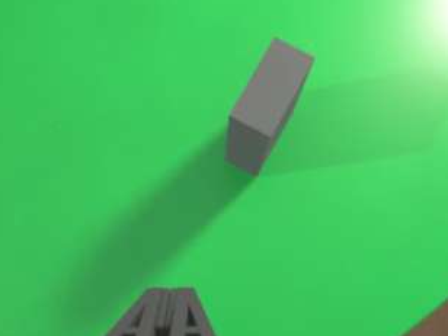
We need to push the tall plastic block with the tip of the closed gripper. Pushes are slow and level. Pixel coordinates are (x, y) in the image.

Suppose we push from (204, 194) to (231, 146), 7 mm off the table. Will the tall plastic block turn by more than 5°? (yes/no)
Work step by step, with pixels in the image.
In the image, it goes mostly up.
The center of mass is at (264, 115). Projected to the push's height, it's at (259, 134).
The push's line passes left of the center of mass.
Pushing up, left of the center of mass, turns it clockwise.
Answer: yes
